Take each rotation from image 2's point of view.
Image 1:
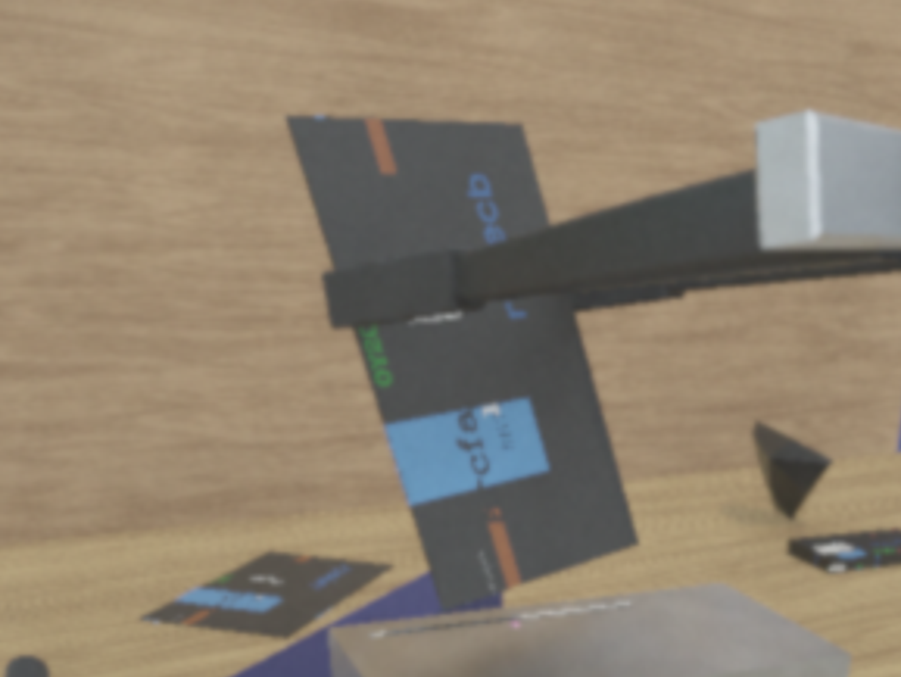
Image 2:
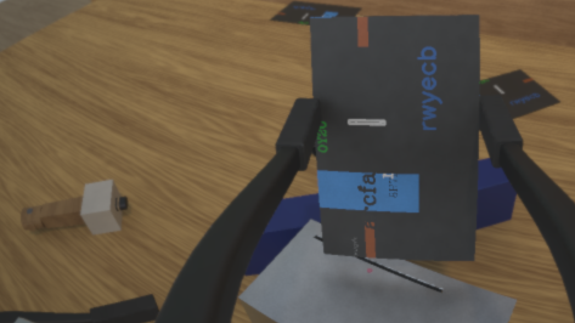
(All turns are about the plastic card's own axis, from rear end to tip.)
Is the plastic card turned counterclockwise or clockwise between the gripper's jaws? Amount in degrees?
Clockwise, 7 degrees
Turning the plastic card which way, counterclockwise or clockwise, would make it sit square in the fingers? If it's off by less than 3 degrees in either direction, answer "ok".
Counterclockwise
